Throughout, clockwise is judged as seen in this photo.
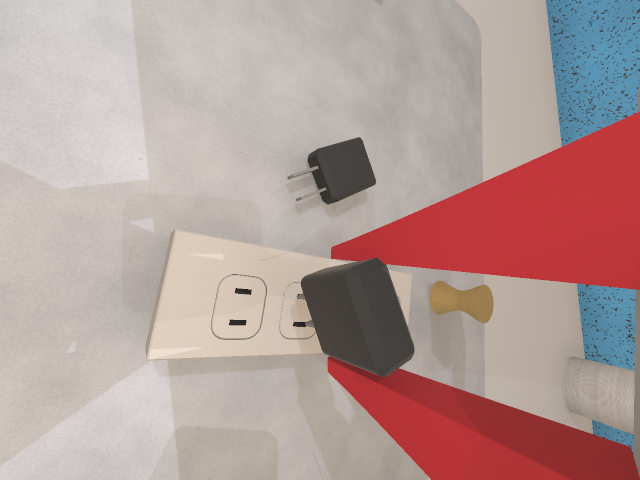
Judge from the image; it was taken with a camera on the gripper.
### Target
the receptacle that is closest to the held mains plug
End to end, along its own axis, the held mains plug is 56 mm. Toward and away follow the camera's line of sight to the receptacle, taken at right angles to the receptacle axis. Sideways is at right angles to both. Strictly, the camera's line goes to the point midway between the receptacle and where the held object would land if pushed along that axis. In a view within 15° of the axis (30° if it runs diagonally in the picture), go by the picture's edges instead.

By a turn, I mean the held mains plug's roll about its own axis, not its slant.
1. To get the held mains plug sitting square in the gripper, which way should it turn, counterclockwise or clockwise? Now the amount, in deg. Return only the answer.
17° clockwise

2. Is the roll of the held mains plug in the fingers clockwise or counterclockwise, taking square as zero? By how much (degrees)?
17° counterclockwise
